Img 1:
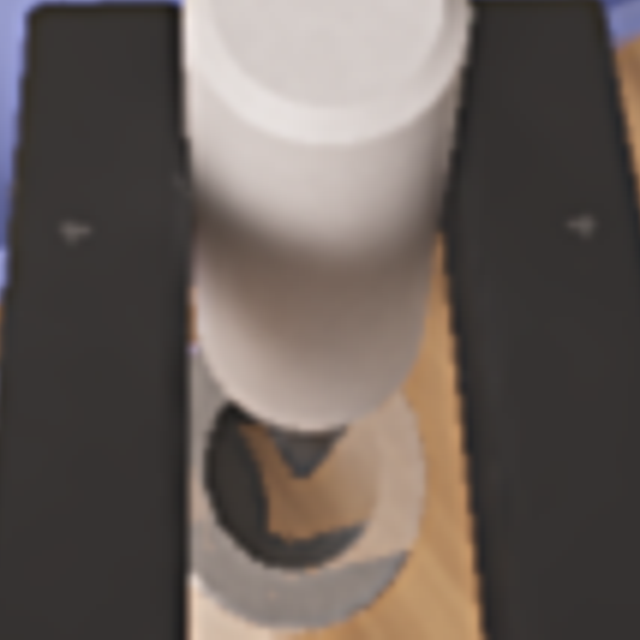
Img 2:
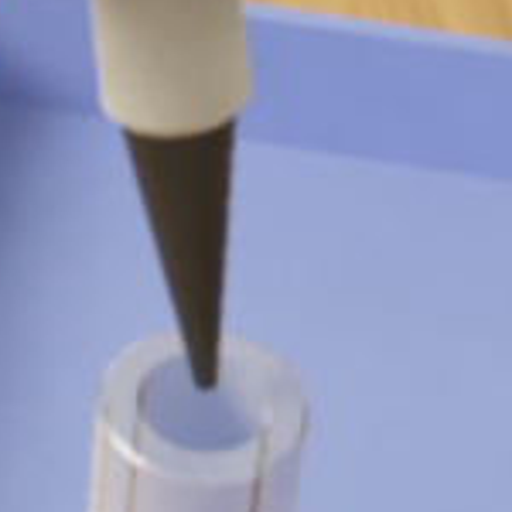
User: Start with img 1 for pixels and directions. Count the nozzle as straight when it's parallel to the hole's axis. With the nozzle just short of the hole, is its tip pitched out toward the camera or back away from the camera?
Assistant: Back away from the camera
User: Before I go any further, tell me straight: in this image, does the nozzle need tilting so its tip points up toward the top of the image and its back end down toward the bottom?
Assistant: Yes
